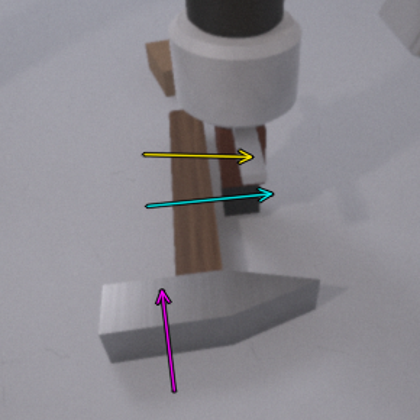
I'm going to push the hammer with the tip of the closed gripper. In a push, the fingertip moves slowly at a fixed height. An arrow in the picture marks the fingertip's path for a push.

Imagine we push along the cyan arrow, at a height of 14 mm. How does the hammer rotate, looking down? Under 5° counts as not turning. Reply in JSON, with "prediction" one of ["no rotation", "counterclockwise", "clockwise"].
{"prediction": "clockwise"}
